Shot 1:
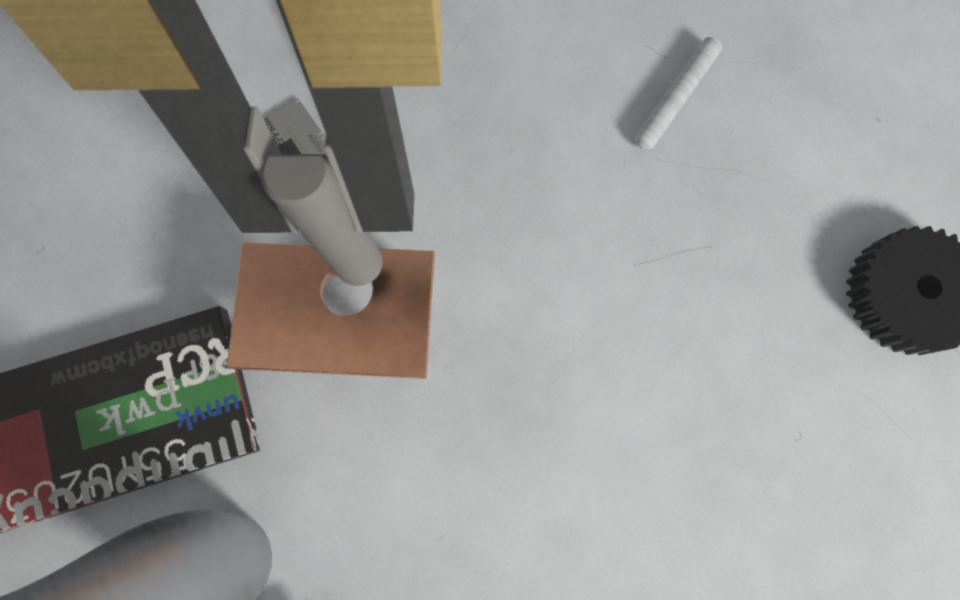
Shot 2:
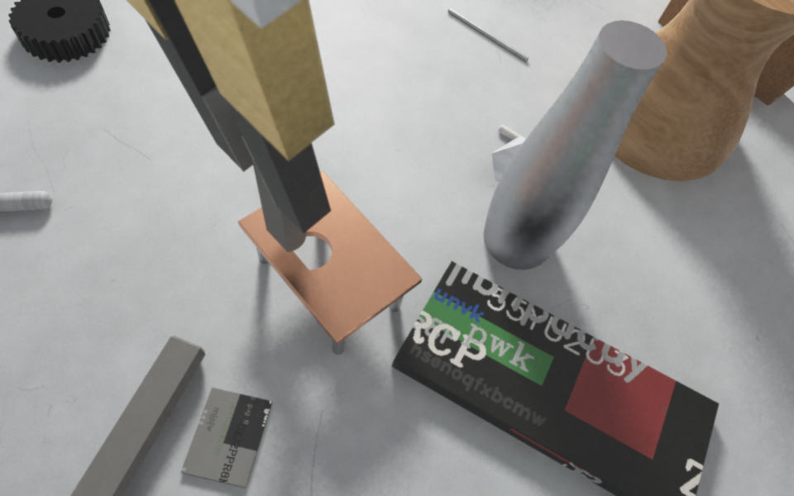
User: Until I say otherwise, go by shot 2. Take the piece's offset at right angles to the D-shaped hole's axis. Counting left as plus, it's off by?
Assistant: 8.4 mm
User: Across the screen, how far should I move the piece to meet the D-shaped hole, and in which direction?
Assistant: 8.4 mm to the right
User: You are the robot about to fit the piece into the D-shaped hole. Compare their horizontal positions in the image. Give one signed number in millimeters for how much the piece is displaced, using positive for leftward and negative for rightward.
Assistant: +8.4 mm
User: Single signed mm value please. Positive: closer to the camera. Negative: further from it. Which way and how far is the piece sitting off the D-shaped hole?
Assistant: -1.4
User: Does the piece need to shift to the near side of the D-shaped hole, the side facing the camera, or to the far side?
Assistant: near
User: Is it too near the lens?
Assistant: No
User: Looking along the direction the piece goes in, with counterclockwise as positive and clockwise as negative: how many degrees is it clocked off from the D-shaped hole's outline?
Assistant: 3°
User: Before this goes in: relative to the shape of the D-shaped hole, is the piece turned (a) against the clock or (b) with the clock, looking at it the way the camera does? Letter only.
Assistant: a
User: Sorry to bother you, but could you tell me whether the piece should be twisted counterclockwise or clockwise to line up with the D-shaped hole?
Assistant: Clockwise
